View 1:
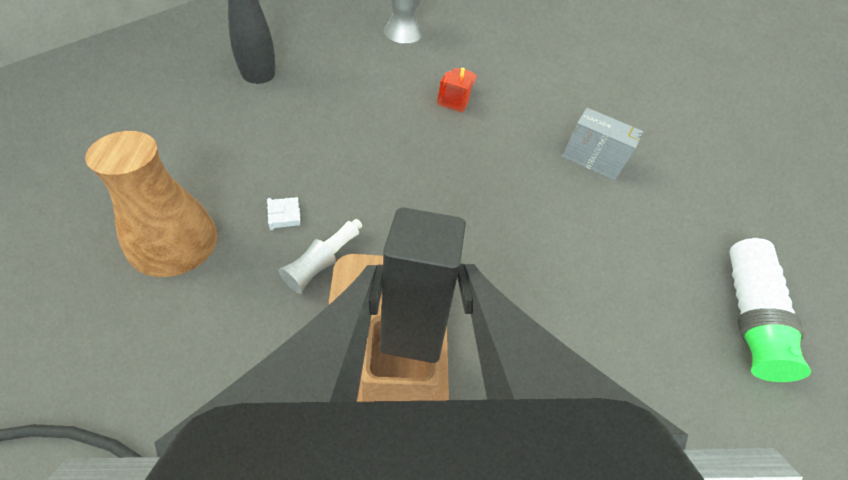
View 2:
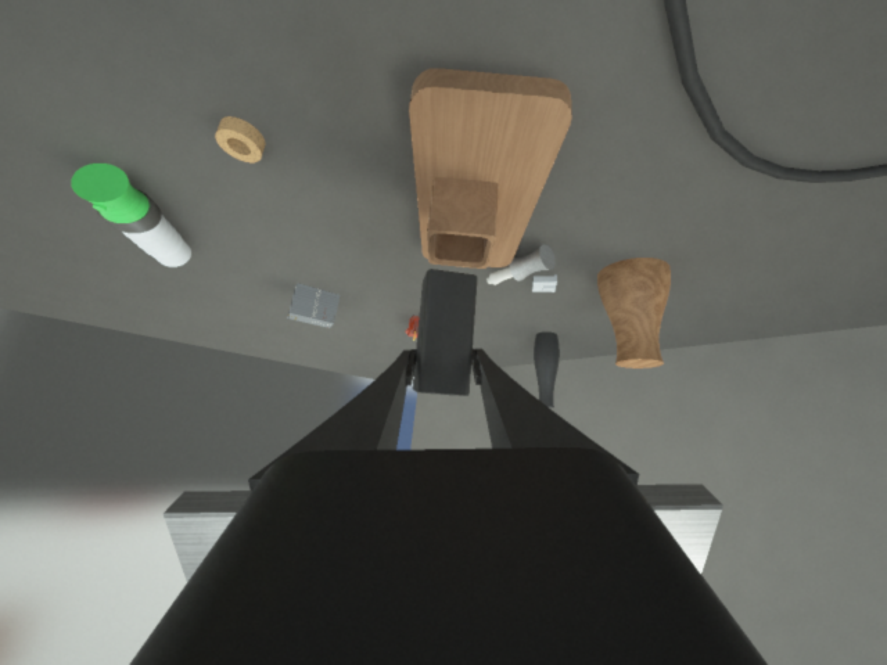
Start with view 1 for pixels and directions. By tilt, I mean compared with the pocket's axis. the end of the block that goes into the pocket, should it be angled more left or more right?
left

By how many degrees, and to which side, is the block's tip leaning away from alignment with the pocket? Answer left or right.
2 degrees, right

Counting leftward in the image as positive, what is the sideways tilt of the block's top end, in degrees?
2°

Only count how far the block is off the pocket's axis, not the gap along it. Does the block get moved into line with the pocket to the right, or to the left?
left

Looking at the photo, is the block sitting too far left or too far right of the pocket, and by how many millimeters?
Too far right, 3.8 mm

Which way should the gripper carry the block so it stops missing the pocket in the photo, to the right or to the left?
It should carry it to the left.

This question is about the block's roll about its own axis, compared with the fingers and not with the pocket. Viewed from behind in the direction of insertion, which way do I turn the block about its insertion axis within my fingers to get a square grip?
Anticlockwise

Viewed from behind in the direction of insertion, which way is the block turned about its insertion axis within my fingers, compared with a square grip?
Clockwise

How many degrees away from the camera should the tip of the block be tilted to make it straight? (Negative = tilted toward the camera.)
9°

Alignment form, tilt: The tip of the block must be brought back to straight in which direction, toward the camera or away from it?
The tip must be brought back 9° away from the camera.

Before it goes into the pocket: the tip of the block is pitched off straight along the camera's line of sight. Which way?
Toward the lens

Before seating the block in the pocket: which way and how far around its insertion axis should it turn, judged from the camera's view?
counterclockwise 10°
